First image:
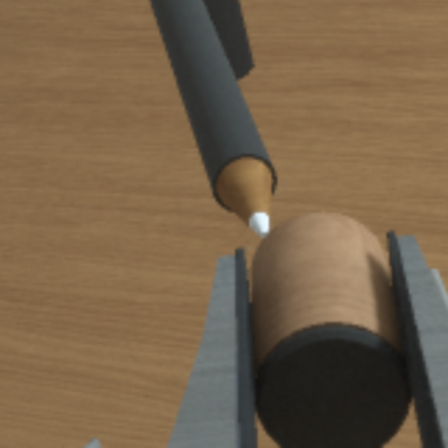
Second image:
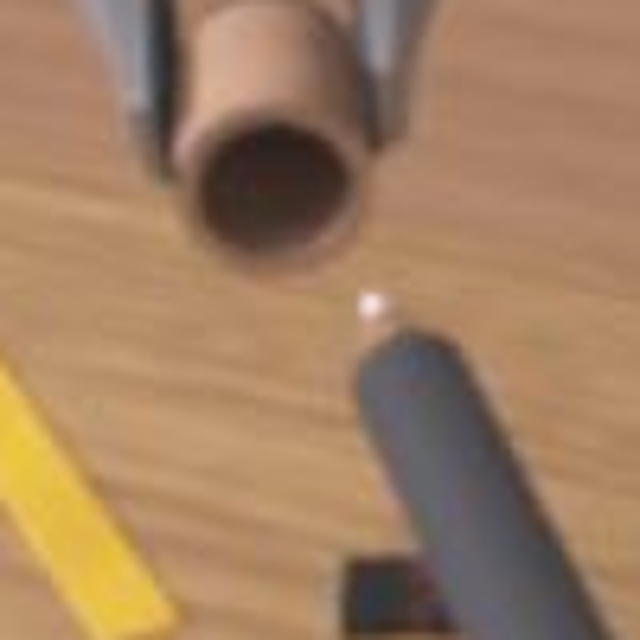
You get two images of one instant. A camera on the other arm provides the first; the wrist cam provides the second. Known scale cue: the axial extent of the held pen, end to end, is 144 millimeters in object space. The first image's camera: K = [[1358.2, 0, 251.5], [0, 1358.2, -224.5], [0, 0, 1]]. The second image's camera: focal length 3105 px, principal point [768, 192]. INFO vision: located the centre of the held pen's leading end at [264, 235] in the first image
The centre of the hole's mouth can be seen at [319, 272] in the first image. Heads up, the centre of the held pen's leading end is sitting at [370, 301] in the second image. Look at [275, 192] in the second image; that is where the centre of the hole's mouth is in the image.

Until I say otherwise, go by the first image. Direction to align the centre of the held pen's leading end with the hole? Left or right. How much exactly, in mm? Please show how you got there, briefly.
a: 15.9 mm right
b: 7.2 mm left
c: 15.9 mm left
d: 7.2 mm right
Leading end at [264, 235], hole at [319, 272]
Gap along the axis ≈ 15.6 mm
Pushed straight in, it lands at [267, 303]
Its miss has a component of 53.9 px left
Scale that way ≈ 7.48 px/mm
Offset = 53.9 / 7.48 = 7.2 mm
Answer: d
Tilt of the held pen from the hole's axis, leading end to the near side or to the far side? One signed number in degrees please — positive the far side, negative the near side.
0
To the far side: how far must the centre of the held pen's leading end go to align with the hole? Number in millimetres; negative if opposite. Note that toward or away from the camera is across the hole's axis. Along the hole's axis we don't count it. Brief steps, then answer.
The first image: leading end at [264, 235], hole at [319, 272]
The second image: leading end at [370, 301], hole at [275, 192]
Let g be the gap along the axis, d the offset away from the first image's camera, and s the offset to the right in the first image
s ≈ -7.2 mm
In the first image it looks 5.9 mm out along the axis: 0.58 g - 0.82 d - 0.03 s = 5.9
In the second image it looks 10.2 mm out along the axis: 0.48 g + 0.87 d + 0.12 s = 10.2
Solving: g = 15.6 mm, d = 4.1 mm
Answer: -4.1
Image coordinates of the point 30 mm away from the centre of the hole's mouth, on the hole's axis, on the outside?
[305, 154]
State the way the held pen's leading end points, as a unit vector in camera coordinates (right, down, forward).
[0.20, 0.23, -0.95]
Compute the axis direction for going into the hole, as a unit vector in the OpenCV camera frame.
[0.02, 0.26, -0.97]
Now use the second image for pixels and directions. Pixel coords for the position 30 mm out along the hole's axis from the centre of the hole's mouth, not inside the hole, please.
[286, 363]
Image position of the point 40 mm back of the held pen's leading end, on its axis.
[490, 544]
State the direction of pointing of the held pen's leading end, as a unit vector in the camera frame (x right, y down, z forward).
[-0.34, -0.44, 0.83]
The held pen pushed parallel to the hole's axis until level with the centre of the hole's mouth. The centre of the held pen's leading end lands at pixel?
[361, 215]
